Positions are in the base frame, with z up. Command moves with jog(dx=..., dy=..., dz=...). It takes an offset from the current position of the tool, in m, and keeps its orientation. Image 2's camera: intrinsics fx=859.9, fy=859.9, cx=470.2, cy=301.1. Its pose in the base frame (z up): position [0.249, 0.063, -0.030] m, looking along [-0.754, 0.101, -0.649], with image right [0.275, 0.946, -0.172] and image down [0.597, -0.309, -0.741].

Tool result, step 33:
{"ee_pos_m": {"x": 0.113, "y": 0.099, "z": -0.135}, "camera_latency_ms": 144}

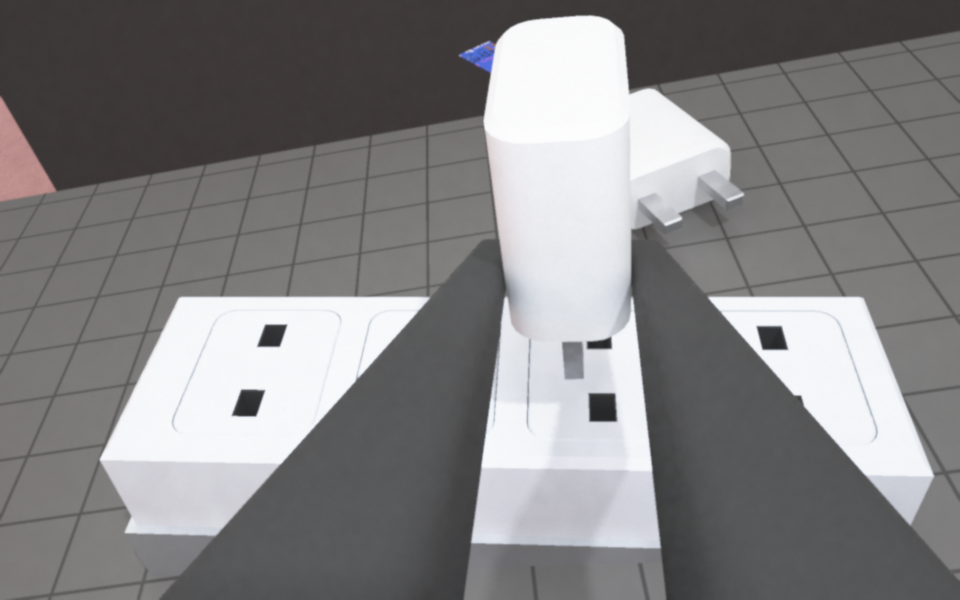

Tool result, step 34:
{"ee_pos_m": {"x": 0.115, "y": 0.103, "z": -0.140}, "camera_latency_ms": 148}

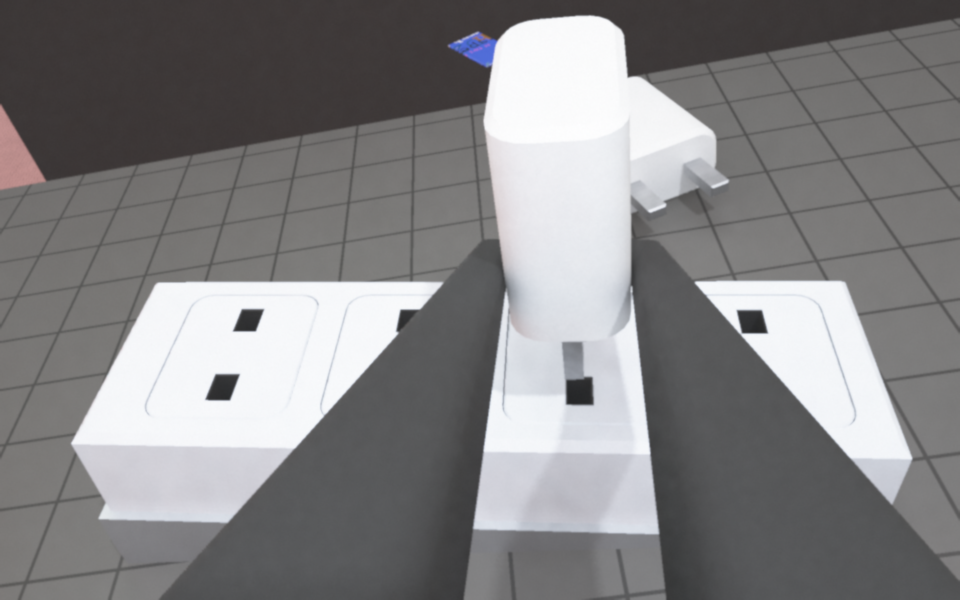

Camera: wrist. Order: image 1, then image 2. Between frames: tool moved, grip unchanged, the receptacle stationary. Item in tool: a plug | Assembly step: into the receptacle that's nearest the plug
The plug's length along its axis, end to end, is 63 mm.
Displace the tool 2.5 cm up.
jog(dx=0.000, dy=0.000, dz=0.025)

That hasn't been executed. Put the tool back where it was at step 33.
jog(dx=-0.002, dy=-0.004, dz=0.005)

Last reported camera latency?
148 ms

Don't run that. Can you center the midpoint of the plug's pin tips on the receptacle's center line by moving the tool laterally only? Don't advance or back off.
jog(dx=0.000, dy=0.001, dz=0.000)
